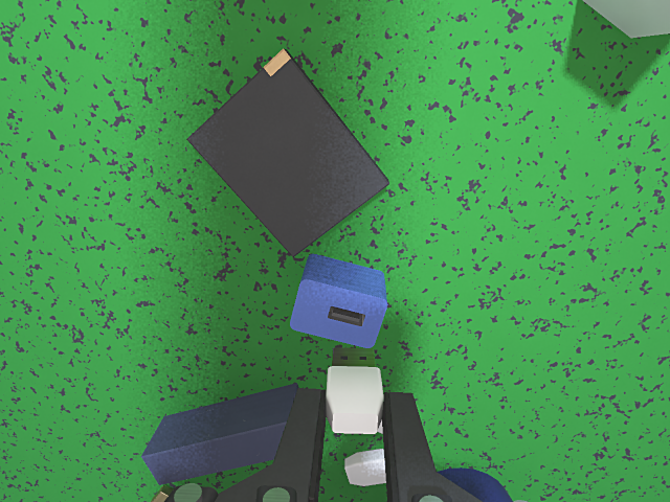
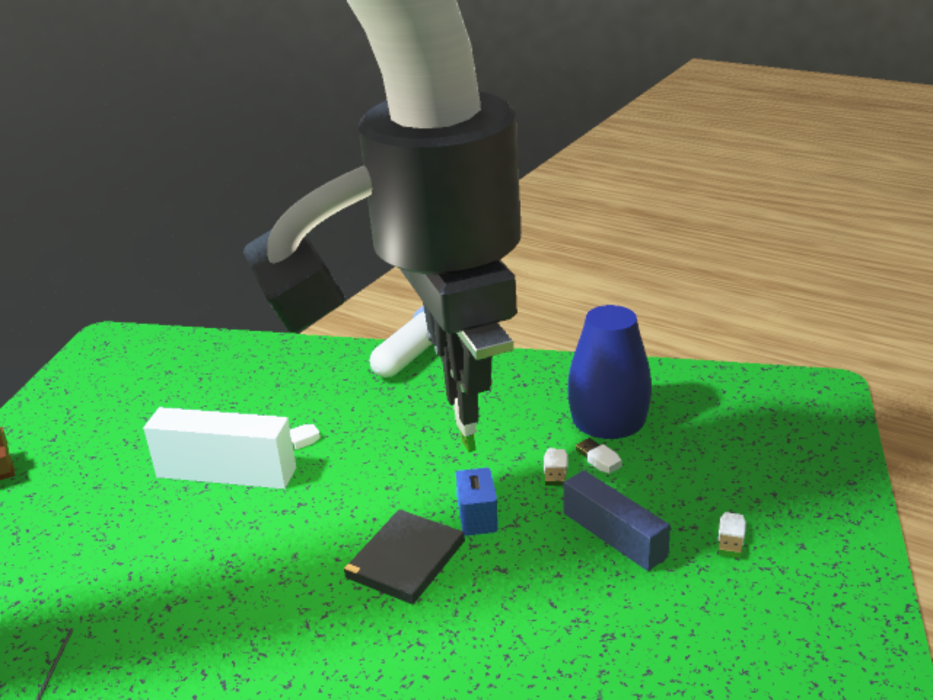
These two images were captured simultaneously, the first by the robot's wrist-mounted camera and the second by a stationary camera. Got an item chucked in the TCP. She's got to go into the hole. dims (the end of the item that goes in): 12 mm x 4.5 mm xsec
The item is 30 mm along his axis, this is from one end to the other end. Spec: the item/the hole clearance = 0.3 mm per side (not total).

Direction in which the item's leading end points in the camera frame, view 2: [0.12, 0.86, 0.50]
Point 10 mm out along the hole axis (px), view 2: (474, 468)
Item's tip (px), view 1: (353, 354)
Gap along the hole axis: 24.5 mm
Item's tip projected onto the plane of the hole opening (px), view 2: (471, 480)

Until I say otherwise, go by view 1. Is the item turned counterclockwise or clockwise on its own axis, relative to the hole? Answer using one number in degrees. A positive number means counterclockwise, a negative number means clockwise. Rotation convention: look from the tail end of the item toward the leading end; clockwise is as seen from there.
14

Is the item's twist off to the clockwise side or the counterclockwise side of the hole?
counterclockwise

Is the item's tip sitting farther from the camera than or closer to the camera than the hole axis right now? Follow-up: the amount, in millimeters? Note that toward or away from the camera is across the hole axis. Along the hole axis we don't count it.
1.3 mm closer

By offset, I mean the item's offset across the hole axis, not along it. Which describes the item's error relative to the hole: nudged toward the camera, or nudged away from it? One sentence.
It's nudged toward the camera.
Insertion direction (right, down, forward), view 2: [0.05, 0.85, 0.52]
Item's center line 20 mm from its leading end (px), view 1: (354, 396)
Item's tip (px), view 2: (469, 446)

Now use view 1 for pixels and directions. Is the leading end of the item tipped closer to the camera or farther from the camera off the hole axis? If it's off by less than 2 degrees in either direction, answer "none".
Farther

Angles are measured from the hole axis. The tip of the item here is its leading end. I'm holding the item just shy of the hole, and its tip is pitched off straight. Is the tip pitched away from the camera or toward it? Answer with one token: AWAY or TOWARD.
AWAY

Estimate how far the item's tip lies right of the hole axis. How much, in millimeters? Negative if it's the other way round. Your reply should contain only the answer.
2.7

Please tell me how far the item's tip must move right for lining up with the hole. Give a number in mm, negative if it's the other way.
-2.7
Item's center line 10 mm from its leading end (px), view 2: (467, 431)
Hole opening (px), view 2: (474, 482)

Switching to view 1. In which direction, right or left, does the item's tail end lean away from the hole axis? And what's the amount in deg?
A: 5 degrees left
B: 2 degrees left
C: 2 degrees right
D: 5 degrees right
C

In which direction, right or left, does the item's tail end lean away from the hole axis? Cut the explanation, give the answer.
Right
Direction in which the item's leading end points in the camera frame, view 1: [0.02, -0.31, 0.95]
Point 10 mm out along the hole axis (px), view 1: (345, 331)
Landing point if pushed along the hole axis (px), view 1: (354, 313)
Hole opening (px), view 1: (346, 316)
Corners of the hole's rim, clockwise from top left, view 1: (330, 305), (365, 314), (361, 326), (327, 318)
